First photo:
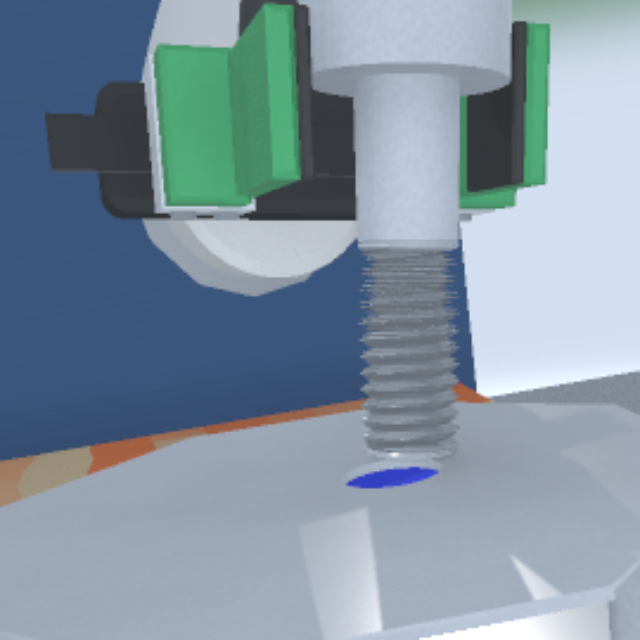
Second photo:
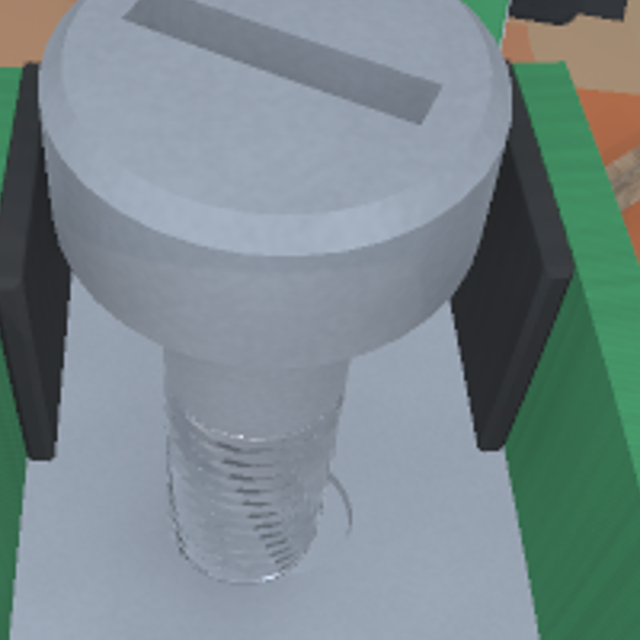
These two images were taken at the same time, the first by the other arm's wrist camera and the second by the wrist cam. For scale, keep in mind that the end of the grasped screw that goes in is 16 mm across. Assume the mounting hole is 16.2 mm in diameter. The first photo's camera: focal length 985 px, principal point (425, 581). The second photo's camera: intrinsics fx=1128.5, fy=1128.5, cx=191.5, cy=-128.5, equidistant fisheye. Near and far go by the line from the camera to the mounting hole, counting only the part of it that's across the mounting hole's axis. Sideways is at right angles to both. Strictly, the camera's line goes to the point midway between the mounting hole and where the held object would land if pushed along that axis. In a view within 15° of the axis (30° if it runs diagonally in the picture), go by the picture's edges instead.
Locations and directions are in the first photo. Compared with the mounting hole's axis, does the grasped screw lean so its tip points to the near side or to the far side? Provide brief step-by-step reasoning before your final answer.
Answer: If it were straight, the grasped screw would be seen about 76° from end-on
It's seen about 80° from end-on
Its upper end leans 80 - 76 = 4° to the far side, so its tip points to the near side
Final answer: Near side

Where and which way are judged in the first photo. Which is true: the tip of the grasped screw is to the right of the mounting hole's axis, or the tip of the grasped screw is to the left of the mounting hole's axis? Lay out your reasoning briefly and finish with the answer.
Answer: Tip at (410, 452), mounting hole at (391, 472)
Gap along the axis ≈ 1.8 mm
Pushed straight in, it lands at (412, 463)
Its miss has a component of 21.5 px right
Scale that way ≈ 6.18 px/mm
Offset = 21.5 / 6.18 = 3.5 mm
Final answer: Right

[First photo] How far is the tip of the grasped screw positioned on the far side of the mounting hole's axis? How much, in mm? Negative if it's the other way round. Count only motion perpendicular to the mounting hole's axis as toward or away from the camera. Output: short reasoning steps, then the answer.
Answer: The first photo: tip at (410, 452), mounting hole at (391, 472)
The second photo: tip at (243, 522), mounting hole at (279, 510)
Let g be the gap along the axis, d the offset away from the first photo's camera, and s the offset to the right in the first photo
s ≈ 3.5 mm
In the first photo it looks 2.7 mm out along the axis: 0.96 g + 0.26 d = 2.7
In the second photo it looks -2.6 mm out along the axis: 0.5 g - 0.86 d - 0.1 s = -2.6
Solving: g = 1.8 mm, d = 3.7 mm
Final answer: +3.7
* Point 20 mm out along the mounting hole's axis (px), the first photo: (374, 346)
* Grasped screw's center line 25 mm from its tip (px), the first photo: (408, 292)
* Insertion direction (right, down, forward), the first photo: [0.12, 0.92, 0.37]
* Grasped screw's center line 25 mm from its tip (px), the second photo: (252, 405)
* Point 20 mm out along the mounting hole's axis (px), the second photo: (318, 416)
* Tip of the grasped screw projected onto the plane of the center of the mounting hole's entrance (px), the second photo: (240, 529)

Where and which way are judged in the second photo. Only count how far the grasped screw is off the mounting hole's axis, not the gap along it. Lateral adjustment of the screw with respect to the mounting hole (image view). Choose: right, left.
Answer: Right

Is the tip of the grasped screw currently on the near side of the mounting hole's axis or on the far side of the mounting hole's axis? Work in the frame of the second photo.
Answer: Near side
